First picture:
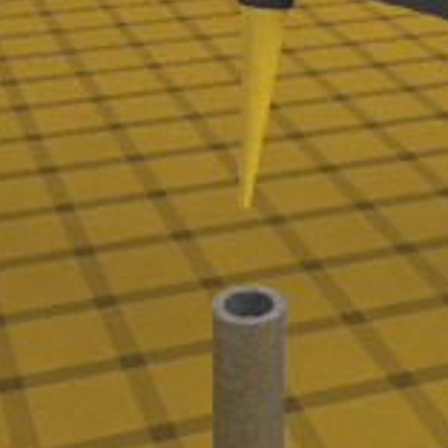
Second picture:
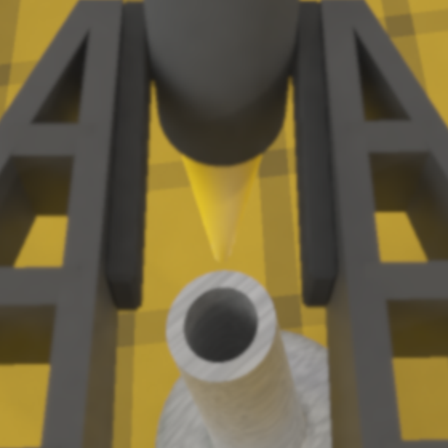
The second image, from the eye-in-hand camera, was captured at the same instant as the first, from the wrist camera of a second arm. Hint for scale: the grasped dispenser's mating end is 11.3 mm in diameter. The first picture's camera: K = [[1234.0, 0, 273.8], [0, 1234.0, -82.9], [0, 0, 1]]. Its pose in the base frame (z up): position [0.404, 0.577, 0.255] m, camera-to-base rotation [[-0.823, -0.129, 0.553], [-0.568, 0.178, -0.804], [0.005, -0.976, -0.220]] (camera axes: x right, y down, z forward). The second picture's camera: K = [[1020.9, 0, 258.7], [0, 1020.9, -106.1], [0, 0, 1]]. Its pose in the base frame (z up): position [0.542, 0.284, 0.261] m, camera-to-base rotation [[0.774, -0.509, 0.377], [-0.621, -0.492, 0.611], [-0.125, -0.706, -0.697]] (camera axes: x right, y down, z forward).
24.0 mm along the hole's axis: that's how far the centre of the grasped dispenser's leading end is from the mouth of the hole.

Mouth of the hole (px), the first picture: [248, 304]
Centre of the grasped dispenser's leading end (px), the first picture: [244, 206]
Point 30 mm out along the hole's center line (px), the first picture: [248, 190]
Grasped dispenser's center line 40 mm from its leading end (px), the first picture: [261, 44]
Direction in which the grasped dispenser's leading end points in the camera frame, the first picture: [-0.10, 0.99, 0.03]
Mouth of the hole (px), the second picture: [220, 324]
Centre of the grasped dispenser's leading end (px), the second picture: [222, 255]
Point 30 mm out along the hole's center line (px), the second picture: [189, 237]
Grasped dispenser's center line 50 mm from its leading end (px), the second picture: [222, 105]
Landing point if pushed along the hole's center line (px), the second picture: [244, 322]
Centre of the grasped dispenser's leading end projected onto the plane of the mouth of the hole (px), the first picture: [244, 296]
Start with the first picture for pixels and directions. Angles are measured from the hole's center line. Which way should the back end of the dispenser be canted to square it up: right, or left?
It should be canted left.
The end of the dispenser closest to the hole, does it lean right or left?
It leans left.
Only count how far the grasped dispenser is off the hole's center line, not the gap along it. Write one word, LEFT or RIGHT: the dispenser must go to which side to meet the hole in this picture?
RIGHT
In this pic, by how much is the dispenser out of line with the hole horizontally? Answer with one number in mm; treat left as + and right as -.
+1.0 mm
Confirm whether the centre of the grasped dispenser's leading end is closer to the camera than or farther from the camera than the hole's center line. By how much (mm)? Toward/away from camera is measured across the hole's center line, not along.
Farther, 3.7 mm
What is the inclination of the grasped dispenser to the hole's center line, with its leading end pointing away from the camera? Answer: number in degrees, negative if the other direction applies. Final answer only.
-10.7
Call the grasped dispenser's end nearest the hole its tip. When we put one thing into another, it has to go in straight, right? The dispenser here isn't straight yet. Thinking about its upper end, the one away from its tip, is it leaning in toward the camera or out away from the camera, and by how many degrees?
Out away from the camera, 10.7 degrees.
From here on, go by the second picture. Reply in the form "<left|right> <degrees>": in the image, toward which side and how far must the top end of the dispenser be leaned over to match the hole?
left 5.4
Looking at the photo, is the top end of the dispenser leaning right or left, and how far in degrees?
Right, 5.4°
